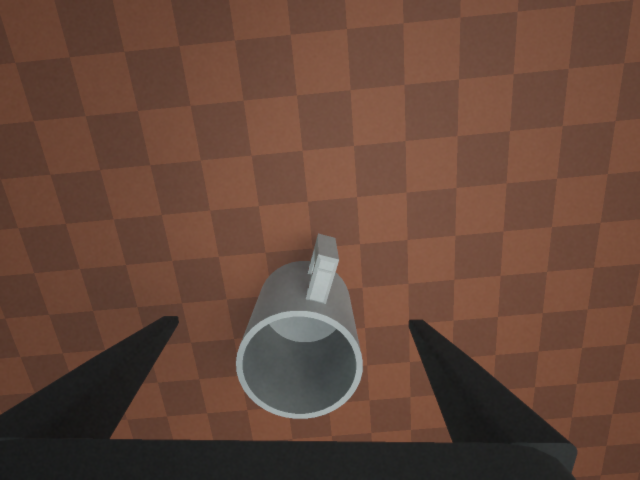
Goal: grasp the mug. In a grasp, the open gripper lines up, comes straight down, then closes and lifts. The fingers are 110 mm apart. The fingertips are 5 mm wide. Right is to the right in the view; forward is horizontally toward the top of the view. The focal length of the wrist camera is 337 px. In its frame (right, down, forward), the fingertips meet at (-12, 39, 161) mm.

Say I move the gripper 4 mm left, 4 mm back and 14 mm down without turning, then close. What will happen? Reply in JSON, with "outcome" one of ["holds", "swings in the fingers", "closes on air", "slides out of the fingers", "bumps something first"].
{"outcome": "closes on air"}
